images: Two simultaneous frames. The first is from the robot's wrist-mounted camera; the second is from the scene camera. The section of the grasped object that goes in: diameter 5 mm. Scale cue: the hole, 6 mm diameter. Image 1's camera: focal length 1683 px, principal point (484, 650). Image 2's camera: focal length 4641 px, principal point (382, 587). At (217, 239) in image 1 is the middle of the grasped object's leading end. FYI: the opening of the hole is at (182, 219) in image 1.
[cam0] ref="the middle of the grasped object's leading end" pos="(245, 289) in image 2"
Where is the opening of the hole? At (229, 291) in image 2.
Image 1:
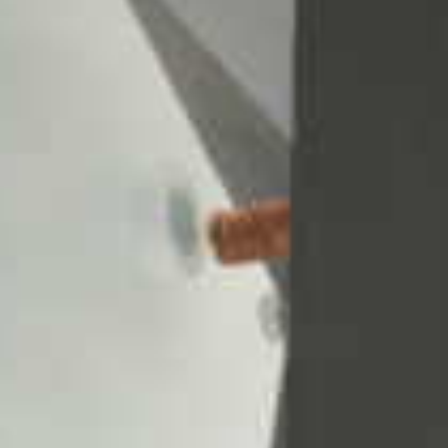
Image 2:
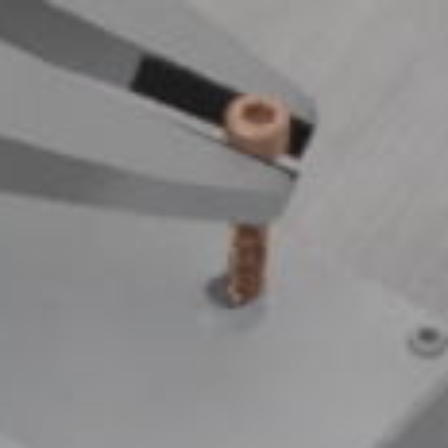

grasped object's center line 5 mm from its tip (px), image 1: (272, 230)
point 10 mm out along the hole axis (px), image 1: (294, 201)
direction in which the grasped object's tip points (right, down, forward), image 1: [-0.97, 0.09, 0.24]
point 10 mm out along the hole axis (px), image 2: (233, 233)
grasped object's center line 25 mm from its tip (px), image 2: (256, 140)
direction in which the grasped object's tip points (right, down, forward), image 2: [-0.08, 0.66, 0.74]
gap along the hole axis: 0.0022 m
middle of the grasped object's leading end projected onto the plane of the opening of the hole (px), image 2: (244, 301)
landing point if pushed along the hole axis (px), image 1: (193, 243)

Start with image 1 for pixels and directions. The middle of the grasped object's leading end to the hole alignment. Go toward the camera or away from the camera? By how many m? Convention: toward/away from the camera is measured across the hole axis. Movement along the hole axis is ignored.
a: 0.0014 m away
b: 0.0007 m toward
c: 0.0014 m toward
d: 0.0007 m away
c

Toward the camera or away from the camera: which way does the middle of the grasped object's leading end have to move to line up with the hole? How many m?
toward, 0.0014 m

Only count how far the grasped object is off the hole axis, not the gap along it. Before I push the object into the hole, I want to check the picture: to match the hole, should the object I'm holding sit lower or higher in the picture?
higher

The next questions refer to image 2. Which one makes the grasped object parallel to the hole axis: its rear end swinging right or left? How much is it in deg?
0.0°
